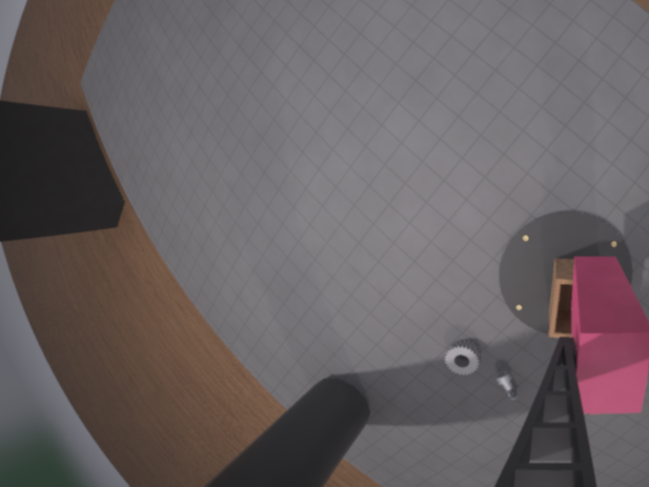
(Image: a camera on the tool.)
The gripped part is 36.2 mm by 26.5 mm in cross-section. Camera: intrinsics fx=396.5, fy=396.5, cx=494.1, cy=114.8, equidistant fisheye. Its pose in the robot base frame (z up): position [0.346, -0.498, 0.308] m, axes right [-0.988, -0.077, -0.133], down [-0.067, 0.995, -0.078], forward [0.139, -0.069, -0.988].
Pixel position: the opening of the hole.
(578, 310)
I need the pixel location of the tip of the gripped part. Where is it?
(593, 283)
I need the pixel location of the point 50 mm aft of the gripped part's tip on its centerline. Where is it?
(599, 310)
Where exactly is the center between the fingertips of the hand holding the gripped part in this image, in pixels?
(605, 344)
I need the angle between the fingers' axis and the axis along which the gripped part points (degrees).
4.1°
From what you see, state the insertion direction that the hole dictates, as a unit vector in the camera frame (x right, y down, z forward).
[0.13, 0.08, 0.99]
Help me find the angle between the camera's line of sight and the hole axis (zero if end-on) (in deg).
24.1°
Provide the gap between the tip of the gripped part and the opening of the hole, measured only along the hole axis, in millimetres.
7.2 mm
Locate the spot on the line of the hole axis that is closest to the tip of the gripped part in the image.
(578, 314)
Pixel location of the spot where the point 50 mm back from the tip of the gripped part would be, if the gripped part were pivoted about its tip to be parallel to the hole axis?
(603, 313)
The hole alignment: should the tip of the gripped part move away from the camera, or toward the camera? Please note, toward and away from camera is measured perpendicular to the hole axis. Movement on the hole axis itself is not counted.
away
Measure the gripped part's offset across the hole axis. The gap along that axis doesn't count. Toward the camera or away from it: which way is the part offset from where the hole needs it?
Toward
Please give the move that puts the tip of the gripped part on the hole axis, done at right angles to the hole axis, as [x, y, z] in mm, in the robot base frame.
[6.6, 23.2, 0.0]
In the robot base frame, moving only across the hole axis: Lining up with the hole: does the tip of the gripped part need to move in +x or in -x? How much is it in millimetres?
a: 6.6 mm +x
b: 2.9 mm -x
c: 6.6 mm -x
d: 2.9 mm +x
a
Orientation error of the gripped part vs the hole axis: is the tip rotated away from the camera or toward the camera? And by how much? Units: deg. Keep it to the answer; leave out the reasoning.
away, 2.8°
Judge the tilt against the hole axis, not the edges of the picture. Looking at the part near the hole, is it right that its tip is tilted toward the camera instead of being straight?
No
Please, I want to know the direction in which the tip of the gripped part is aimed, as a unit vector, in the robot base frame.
[-0.05, 0.03, -1.00]
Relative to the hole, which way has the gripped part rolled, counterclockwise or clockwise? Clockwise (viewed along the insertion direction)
counterclockwise
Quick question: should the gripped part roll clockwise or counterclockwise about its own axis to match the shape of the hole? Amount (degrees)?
clockwise, 3.4°
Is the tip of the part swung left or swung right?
It's swung right.
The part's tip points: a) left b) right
b
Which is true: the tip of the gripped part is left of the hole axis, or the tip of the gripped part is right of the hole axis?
right
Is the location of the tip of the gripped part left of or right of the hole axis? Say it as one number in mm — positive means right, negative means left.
13.9
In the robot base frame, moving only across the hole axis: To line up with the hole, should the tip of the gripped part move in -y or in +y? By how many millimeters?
+y, 23.2 mm
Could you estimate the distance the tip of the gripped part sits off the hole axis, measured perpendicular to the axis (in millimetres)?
24.1 mm
